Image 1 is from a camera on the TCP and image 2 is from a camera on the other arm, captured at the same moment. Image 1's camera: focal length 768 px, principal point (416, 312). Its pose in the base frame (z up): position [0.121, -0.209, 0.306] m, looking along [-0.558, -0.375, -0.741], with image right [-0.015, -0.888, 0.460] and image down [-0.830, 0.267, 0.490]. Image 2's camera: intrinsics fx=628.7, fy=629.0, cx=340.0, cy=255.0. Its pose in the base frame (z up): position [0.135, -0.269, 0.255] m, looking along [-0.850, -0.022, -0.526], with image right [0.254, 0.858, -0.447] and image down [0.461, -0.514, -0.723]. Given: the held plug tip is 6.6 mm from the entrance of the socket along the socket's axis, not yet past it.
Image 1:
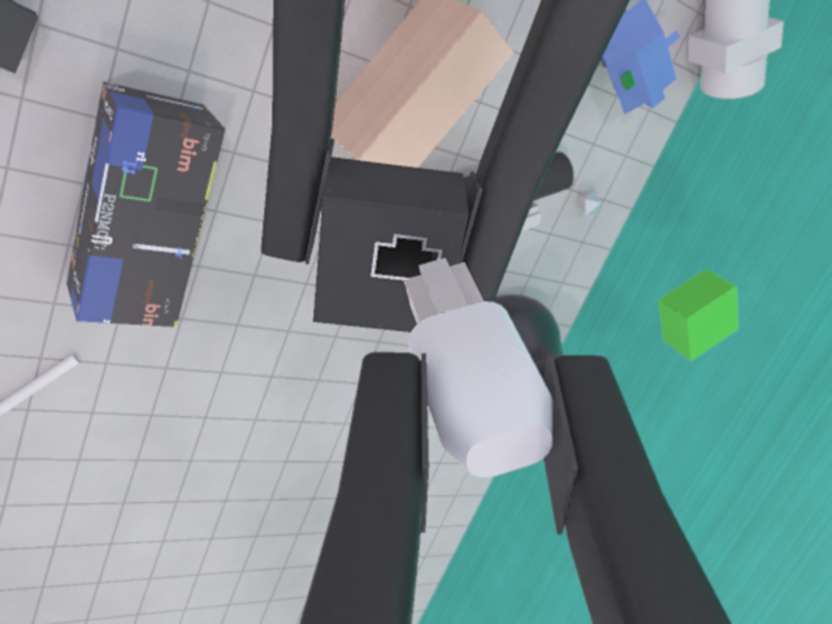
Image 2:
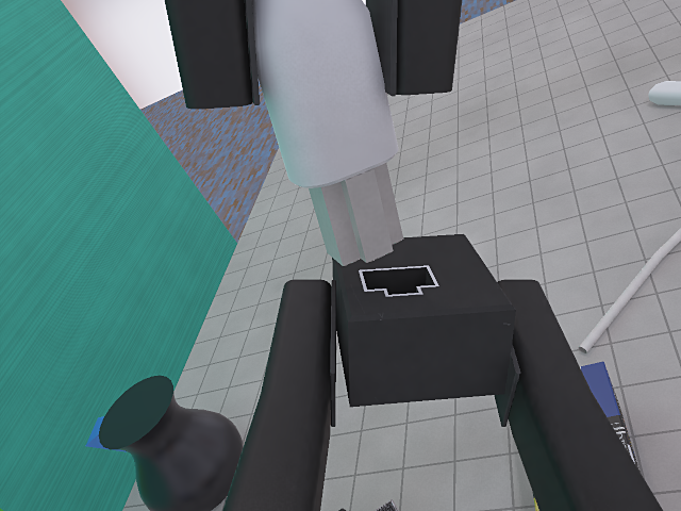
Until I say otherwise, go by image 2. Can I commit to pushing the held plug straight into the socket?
Not yet. Tilt the held plug's back end 12.5 degrees to the right and 2.2 degrees away from the viewer, pivoting on its leading end. Twist it 19.0 degrees clockwise, as seen from its back end. Shift the held plug 5.6 mm to the right and 1.3 mm away from the viewer. Then push it straight in.
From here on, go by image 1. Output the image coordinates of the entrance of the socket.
(406, 263)
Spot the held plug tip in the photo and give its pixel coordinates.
(436, 284)
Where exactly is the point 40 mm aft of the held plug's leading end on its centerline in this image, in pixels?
(504, 439)
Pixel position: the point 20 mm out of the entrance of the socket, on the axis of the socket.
(406, 325)
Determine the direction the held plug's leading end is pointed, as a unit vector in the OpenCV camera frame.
[-0.23, -0.60, 0.77]
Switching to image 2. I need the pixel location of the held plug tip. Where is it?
(365, 247)
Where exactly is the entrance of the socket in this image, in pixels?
(397, 278)
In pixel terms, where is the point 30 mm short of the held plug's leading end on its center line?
(320, 72)
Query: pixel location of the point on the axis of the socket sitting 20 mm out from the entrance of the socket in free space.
(399, 169)
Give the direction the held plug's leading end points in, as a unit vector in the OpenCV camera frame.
[0.24, 0.86, 0.45]
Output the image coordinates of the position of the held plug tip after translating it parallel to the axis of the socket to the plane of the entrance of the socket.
(365, 281)
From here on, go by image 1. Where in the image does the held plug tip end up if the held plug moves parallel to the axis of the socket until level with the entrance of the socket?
(435, 265)
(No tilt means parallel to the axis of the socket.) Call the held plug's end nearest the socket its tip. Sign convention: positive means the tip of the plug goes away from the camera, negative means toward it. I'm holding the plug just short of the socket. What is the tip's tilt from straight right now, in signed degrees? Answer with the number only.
-2.1
